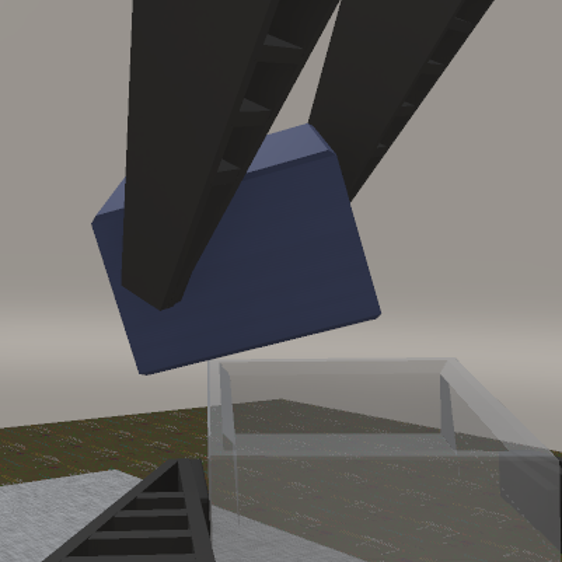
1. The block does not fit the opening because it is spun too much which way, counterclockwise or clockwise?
clockwise
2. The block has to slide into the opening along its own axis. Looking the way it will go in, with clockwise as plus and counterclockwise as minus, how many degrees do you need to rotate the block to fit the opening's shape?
-3°
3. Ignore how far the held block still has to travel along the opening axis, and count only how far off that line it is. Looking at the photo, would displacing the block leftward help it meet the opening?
No
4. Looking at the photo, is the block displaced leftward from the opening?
Yes
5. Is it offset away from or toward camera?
Away
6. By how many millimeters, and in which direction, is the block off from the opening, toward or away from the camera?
2 mm away from the camera
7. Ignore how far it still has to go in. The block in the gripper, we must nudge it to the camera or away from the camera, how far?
To the camera, 2 mm.
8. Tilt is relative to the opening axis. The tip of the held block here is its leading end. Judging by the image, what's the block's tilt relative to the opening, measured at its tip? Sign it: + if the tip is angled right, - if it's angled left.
14°
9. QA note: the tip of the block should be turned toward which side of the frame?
Left
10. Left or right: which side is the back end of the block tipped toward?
Left
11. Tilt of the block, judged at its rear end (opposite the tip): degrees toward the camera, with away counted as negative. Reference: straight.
6°
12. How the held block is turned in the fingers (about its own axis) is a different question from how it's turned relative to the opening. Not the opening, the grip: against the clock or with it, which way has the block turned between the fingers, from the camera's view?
against
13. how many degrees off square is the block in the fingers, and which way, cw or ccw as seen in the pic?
26° ccw
